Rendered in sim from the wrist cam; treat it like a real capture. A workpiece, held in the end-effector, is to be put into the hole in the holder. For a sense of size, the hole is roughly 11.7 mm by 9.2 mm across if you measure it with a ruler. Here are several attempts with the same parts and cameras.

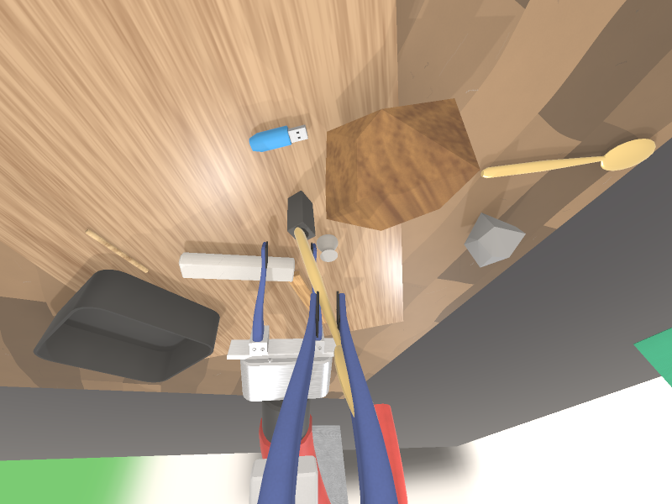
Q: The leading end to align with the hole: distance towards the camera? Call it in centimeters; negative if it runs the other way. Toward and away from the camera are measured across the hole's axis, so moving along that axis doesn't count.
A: -0.40

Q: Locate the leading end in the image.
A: (298, 230)

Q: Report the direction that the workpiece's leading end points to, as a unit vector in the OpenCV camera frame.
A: [-0.28, -0.61, 0.74]

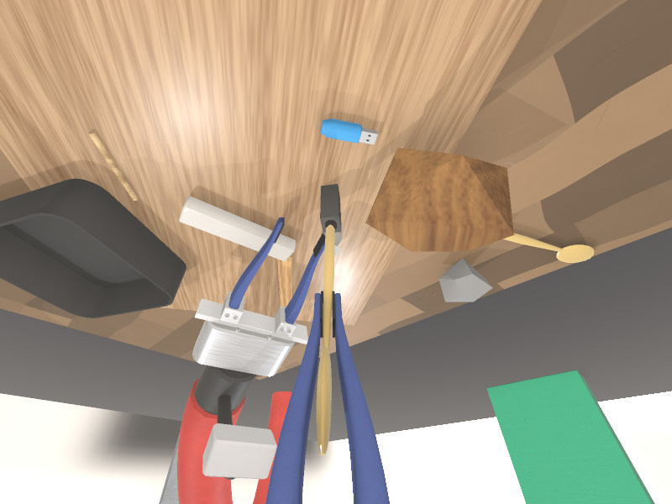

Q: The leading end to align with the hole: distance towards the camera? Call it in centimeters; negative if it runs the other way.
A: -0.56

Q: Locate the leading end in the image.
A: (330, 227)

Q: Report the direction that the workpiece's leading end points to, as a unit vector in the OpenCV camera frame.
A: [0.03, -0.64, 0.77]

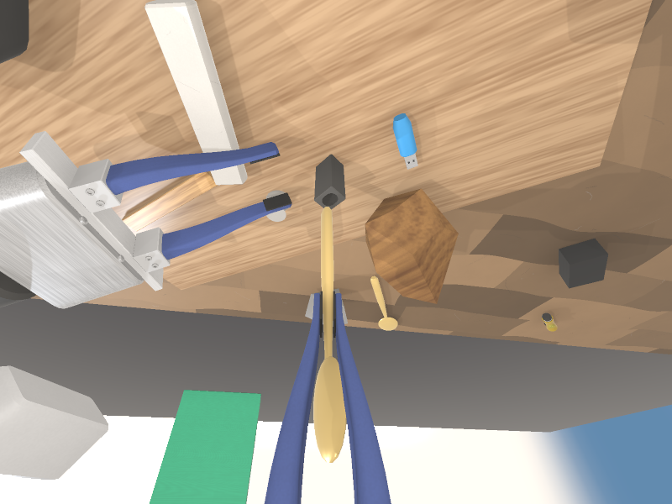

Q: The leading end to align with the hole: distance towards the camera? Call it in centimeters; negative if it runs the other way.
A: +0.57

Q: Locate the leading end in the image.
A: (326, 209)

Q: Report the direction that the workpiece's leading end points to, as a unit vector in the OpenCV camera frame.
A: [-0.01, -0.81, 0.58]
